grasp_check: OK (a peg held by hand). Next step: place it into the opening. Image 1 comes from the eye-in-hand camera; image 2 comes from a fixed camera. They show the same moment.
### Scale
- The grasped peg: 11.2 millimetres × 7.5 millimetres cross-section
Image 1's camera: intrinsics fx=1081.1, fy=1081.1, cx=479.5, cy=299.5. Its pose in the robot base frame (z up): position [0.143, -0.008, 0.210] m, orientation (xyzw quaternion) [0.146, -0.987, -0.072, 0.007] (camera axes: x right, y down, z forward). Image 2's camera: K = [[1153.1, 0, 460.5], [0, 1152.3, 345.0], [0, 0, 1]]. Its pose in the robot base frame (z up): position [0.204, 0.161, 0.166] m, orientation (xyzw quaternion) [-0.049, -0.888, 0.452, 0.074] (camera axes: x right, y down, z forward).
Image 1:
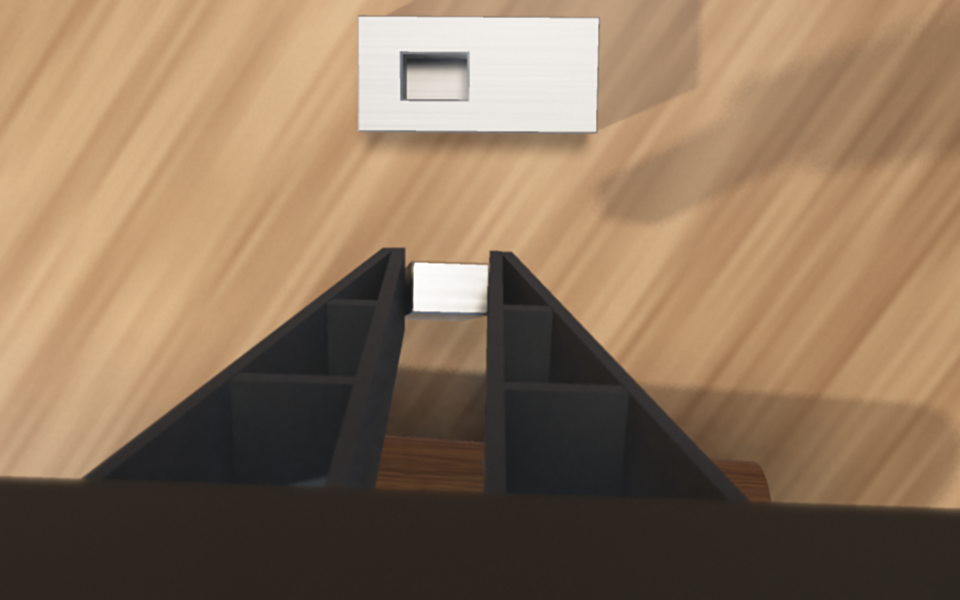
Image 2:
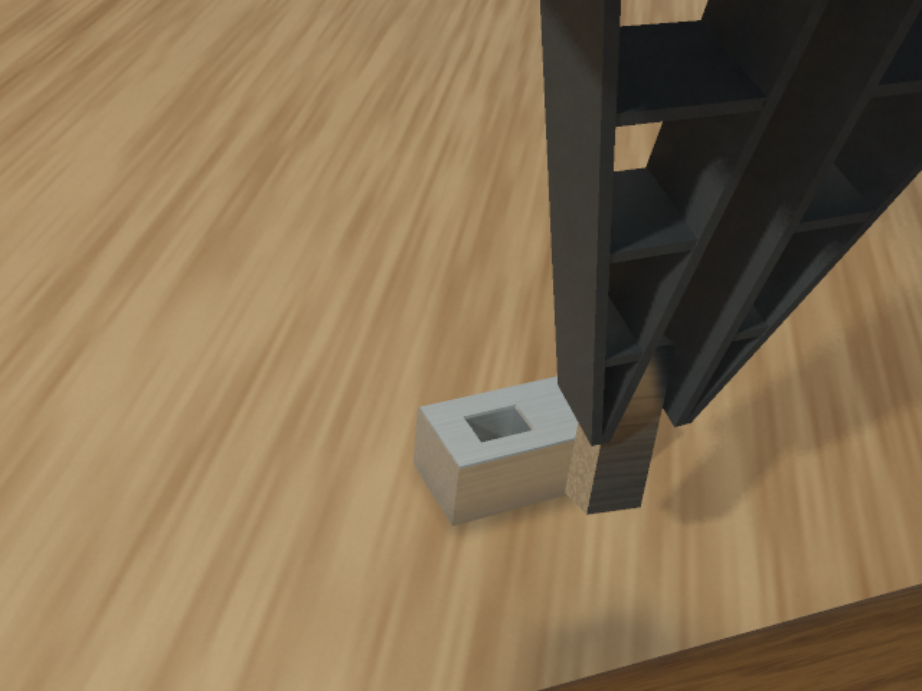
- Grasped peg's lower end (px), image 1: [430, 298]
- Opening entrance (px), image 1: [434, 76]
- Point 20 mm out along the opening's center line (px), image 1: [428, 68]
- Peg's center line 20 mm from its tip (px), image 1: [442, 292]
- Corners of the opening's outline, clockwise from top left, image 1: [402, 53], [467, 54], [467, 99], [402, 98]
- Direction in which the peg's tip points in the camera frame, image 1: [-0.13, 0.05, 0.99]
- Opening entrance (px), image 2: [498, 423]
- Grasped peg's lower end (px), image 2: [602, 502]
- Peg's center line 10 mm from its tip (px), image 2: [612, 451]
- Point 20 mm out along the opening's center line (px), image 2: [509, 344]
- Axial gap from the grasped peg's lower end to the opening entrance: 12 mm
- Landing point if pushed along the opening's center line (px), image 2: [592, 549]
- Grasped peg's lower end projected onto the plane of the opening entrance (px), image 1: [434, 289]
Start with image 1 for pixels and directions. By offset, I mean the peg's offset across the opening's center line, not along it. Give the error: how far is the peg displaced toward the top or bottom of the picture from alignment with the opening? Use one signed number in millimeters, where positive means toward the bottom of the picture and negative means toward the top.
+38 mm
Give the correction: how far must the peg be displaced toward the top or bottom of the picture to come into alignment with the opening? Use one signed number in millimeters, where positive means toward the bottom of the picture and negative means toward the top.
-38 mm
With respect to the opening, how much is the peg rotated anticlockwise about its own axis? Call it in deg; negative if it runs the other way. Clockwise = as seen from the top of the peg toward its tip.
-1
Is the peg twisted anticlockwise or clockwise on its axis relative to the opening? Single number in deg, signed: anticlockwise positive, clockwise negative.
-1
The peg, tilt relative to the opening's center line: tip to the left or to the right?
Left
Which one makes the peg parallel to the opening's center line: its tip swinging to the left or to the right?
Right
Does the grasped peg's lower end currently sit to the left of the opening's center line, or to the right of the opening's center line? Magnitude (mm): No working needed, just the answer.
0 mm
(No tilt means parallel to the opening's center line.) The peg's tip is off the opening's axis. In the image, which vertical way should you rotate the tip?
Up
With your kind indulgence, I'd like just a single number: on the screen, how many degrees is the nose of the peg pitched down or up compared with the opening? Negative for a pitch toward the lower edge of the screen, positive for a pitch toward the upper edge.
-11°
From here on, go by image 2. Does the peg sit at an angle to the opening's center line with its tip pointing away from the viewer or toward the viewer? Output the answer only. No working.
Toward
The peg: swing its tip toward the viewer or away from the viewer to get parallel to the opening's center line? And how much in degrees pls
14° away
